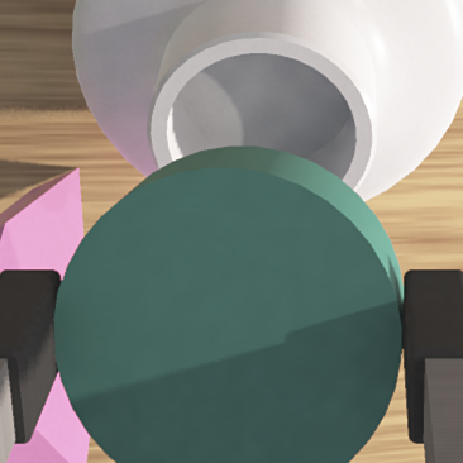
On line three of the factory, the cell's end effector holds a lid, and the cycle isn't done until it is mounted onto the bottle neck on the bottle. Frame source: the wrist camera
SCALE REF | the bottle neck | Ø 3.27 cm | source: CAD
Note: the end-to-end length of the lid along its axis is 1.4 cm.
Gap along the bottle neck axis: 38.1 mm
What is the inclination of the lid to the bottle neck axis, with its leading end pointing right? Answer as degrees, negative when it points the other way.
6
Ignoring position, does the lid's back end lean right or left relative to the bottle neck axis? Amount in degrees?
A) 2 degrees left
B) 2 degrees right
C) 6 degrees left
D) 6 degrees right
C
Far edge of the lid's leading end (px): (221, 451)
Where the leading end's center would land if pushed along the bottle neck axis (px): (264, 136)
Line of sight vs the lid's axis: 18 degrees
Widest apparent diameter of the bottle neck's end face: 222 px
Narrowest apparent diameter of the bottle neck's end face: 189 px
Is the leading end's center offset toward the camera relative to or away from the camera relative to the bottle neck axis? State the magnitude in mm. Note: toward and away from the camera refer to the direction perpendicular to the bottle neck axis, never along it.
Toward, 0.2 mm
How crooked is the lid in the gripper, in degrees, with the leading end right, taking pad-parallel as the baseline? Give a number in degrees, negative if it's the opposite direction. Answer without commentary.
3
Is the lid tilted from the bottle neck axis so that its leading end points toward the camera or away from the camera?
Away
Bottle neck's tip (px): (261, 137)
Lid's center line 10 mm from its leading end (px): (232, 328)
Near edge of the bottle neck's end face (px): (273, 38)
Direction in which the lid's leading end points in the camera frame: [0.05, -0.15, 0.99]
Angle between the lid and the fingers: 12 degrees
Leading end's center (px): (245, 302)
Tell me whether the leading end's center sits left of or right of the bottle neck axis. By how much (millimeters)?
Right, 0.3 mm
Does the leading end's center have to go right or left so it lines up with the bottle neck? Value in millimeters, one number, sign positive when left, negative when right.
0.3
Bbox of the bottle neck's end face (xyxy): [151, 38, 371, 228]
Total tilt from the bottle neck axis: 22 degrees
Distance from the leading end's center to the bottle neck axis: 0.3 mm
